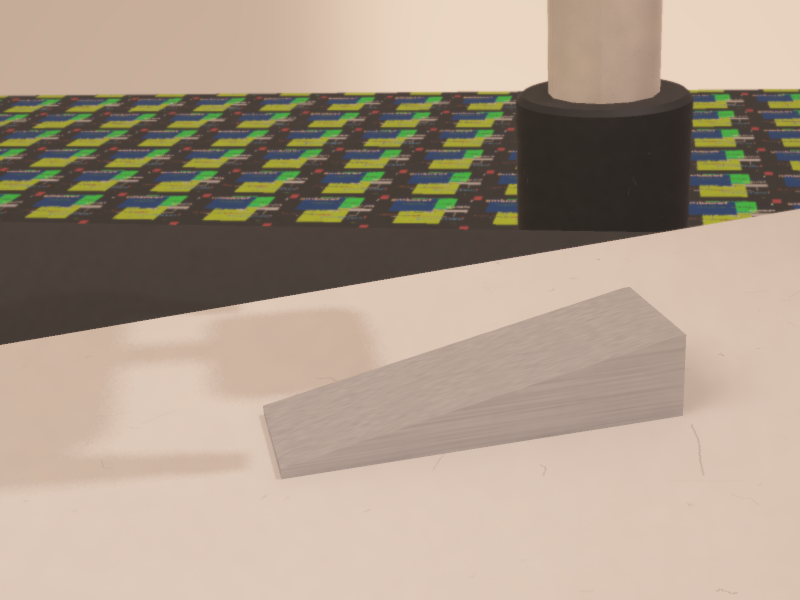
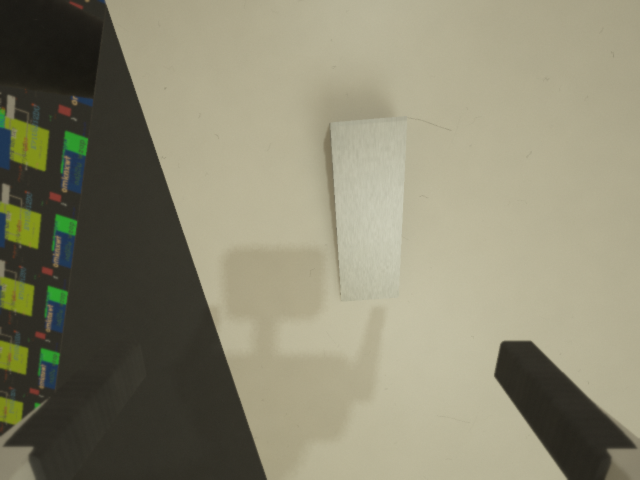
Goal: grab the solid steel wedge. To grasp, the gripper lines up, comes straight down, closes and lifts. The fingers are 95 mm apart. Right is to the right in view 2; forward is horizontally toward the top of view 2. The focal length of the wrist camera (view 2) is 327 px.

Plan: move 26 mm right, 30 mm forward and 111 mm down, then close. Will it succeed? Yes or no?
Yes
